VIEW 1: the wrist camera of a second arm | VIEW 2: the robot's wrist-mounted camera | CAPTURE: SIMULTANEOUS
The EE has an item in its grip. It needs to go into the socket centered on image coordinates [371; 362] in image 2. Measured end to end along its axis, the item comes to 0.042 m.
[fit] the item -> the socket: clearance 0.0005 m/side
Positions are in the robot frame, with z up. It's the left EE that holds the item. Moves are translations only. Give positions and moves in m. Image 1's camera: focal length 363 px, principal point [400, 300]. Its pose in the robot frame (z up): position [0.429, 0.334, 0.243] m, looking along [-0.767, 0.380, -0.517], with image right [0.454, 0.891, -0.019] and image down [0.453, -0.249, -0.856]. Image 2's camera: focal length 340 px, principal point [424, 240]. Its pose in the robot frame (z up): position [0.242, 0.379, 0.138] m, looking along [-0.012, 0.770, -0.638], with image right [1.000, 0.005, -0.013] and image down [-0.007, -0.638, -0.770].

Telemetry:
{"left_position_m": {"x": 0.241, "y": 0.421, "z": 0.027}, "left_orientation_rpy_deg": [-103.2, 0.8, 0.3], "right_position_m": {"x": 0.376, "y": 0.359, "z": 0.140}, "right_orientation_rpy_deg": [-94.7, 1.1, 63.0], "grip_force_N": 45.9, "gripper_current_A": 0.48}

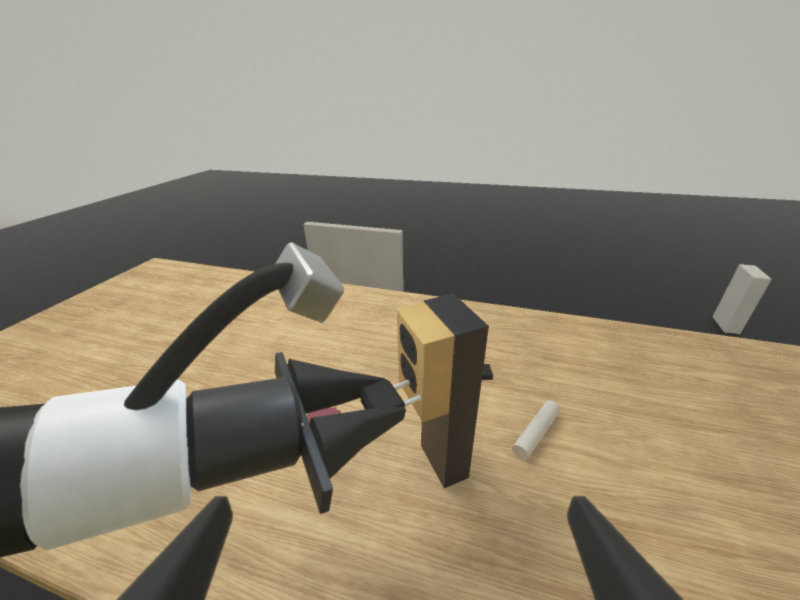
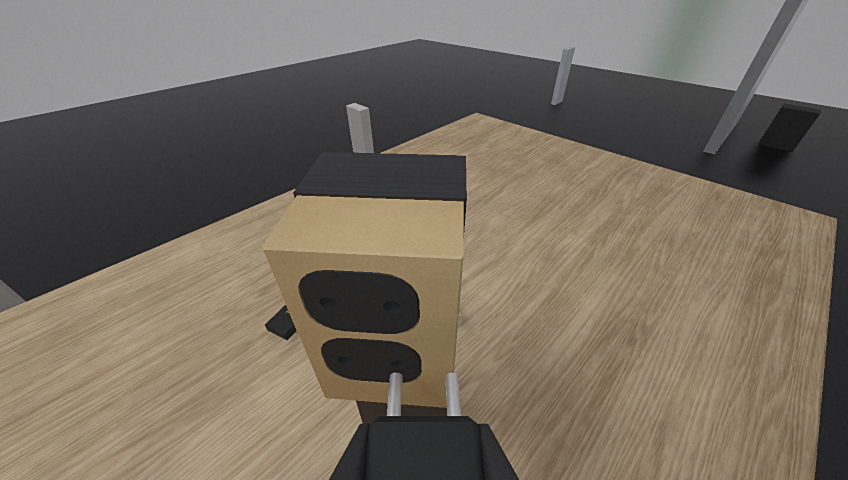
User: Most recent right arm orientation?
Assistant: [-94.7, 1.1, 63.0]
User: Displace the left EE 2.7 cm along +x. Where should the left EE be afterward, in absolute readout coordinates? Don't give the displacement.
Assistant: {"x": 0.268, "y": 0.421, "z": 0.027}
